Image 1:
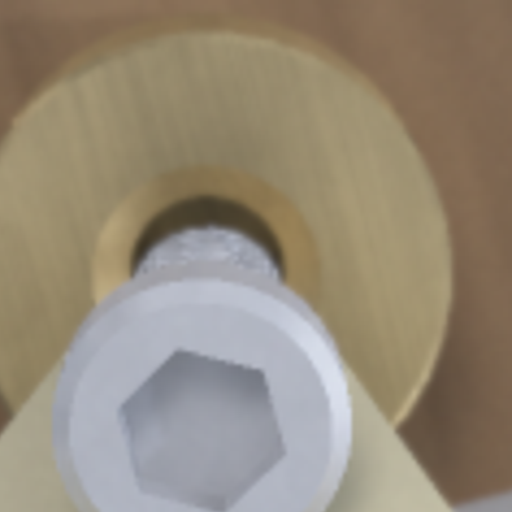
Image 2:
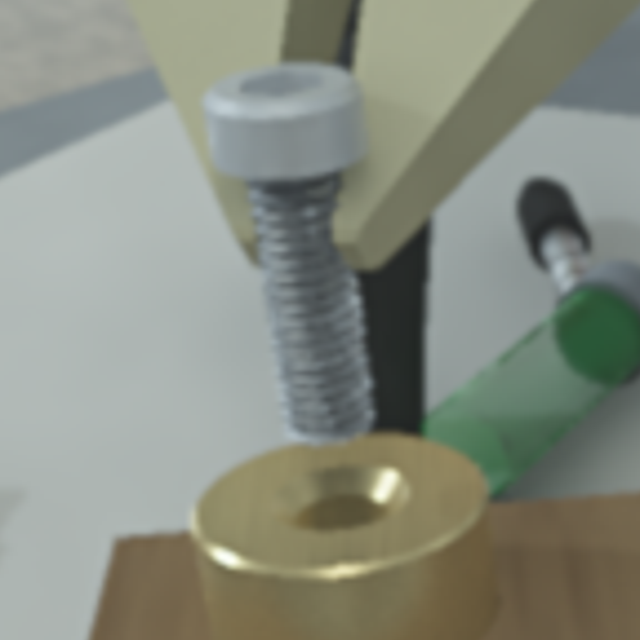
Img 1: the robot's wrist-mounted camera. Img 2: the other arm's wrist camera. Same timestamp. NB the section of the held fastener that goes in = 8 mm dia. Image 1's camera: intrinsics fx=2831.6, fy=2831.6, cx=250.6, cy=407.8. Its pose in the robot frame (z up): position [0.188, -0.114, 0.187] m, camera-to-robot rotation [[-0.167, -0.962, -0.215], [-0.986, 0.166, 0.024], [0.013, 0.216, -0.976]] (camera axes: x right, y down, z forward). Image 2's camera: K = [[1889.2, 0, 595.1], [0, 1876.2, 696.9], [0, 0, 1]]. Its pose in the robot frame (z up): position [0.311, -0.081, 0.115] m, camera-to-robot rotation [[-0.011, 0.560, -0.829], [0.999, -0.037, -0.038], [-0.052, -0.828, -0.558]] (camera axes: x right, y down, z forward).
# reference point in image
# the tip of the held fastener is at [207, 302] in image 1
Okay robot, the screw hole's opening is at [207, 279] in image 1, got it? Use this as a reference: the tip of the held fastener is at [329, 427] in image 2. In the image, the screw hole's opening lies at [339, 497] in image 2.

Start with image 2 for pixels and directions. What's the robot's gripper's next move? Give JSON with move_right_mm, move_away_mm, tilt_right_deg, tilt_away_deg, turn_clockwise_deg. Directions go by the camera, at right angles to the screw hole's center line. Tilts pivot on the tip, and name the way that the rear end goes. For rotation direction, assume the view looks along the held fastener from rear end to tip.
{"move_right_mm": 0.0, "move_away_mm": 0.0, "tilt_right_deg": 0, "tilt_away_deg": 0, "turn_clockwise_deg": 0}
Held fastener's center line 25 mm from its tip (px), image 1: [202, 408]
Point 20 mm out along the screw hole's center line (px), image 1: [206, 353]
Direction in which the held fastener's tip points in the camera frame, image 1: [-0.01, -0.22, 0.98]
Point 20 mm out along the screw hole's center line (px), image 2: [308, 283]
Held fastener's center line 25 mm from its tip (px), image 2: [289, 141]
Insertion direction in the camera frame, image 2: [0.05, 0.83, 0.56]
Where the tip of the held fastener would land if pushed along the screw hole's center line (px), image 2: [339, 497]
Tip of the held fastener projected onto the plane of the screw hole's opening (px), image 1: [207, 279]
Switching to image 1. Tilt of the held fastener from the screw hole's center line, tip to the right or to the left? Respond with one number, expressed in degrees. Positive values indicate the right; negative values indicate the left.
0
